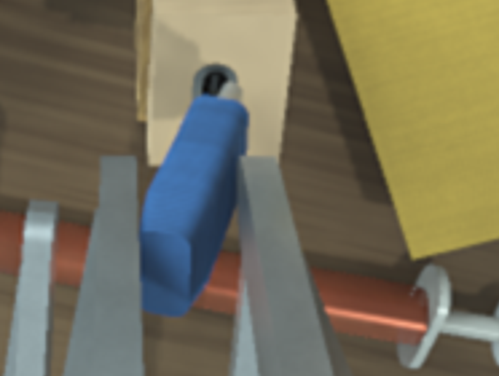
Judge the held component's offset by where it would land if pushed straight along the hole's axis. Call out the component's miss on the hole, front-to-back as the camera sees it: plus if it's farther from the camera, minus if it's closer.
-0.6 mm
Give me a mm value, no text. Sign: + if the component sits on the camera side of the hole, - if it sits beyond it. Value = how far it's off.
0.6
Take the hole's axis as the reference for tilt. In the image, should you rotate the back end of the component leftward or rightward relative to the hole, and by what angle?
Rightward, 15°
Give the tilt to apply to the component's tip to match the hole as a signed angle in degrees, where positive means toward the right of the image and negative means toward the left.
-15°
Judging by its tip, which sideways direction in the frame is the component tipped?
Right
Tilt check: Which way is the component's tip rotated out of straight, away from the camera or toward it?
The tip is rotated 11° away from the camera.
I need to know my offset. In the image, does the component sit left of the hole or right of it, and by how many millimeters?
Right of it, 1.9 mm
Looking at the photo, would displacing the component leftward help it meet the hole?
Yes
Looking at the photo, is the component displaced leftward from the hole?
No
